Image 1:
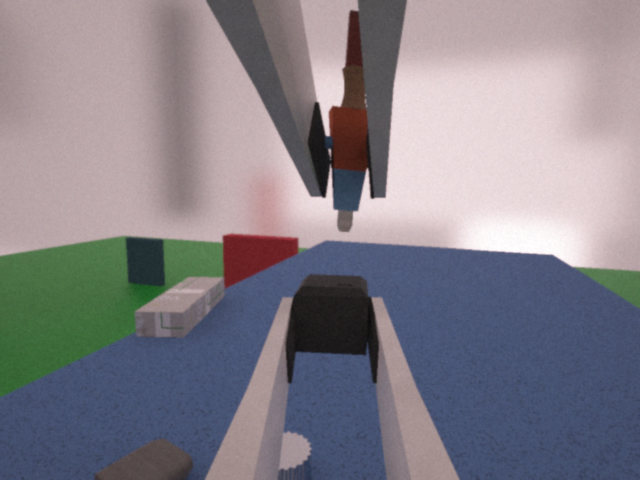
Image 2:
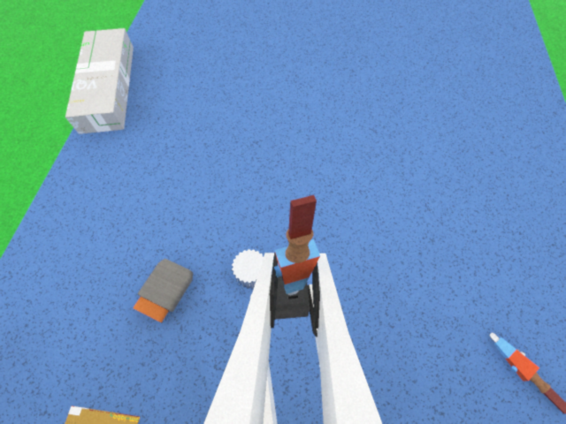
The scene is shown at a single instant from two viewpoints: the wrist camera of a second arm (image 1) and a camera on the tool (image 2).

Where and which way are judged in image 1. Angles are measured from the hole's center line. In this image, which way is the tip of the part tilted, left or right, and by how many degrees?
Left, 3 degrees

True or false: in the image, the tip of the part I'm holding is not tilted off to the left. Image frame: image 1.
False

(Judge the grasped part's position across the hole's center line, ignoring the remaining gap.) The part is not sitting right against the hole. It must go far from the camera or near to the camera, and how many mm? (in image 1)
Far from the camera, by 3.3 mm.

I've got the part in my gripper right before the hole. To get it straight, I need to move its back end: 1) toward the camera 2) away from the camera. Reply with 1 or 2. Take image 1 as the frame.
1

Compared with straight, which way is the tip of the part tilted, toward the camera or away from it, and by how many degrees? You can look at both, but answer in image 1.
Toward the camera, 6°
